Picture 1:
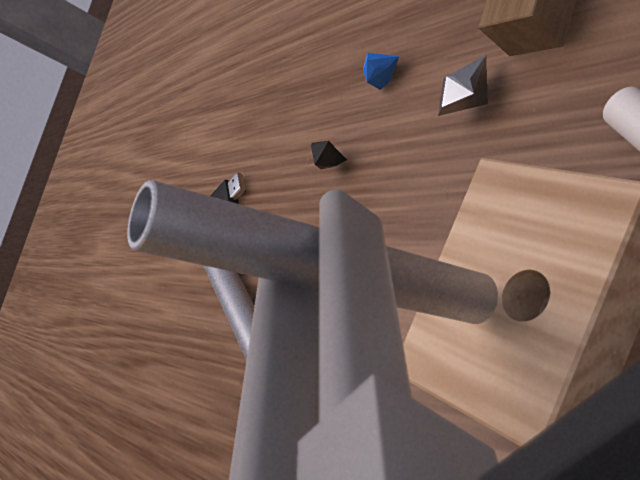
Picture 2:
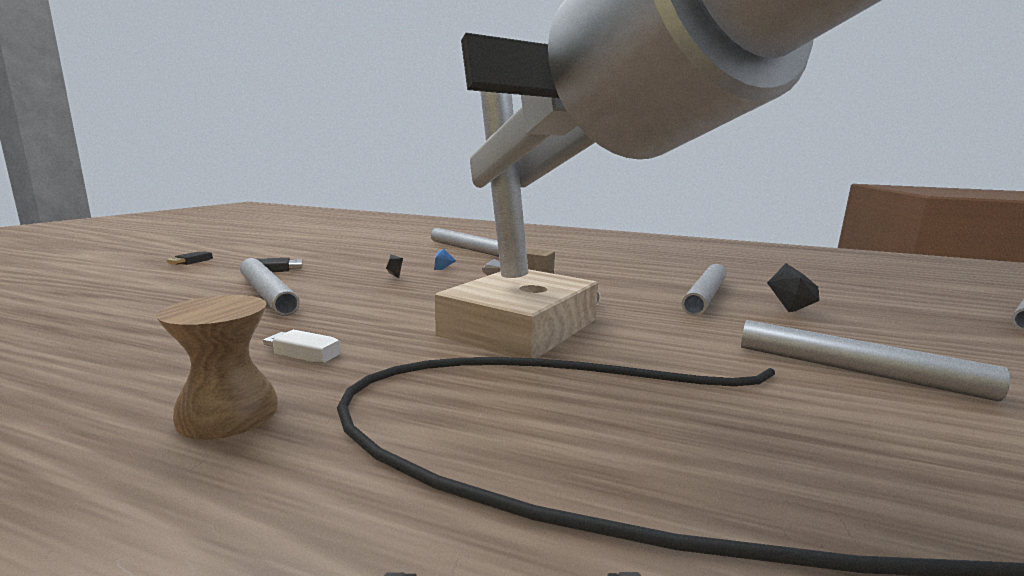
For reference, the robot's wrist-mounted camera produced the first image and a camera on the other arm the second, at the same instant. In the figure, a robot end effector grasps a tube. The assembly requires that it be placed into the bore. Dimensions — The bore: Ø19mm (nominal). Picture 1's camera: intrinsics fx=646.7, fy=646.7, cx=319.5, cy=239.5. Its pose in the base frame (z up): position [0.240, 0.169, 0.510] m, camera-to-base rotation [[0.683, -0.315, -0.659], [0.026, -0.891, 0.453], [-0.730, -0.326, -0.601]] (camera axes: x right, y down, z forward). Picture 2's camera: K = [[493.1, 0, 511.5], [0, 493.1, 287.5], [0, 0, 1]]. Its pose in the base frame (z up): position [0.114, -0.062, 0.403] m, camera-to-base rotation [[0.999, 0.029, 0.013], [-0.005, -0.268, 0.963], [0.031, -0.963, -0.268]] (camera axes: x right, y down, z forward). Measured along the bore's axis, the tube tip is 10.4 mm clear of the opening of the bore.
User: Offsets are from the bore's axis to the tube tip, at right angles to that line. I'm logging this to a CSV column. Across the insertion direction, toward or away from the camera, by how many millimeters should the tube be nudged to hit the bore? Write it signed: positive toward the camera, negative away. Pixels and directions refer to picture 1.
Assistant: 10
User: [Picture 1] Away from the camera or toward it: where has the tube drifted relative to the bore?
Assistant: Away from it
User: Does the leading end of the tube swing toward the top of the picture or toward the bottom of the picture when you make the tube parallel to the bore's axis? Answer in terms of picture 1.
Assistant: down
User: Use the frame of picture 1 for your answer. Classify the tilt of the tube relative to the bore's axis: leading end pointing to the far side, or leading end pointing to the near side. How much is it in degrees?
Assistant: near side, 3.5°
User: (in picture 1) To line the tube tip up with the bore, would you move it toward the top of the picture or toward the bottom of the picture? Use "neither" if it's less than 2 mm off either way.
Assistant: up
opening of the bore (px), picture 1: (525, 295)
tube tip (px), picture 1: (477, 298)
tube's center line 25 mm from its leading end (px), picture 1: (426, 285)
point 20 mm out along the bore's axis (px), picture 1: (492, 278)
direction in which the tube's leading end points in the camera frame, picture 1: [0.81, 0.22, 0.54]
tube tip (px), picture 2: (514, 273)
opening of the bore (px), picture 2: (533, 288)
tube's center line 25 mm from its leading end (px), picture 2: (511, 236)
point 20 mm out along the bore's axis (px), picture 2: (534, 259)
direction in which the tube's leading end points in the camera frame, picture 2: [0.10, 0.94, 0.33]
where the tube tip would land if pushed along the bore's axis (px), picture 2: (514, 288)
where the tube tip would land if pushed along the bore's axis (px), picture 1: (494, 306)
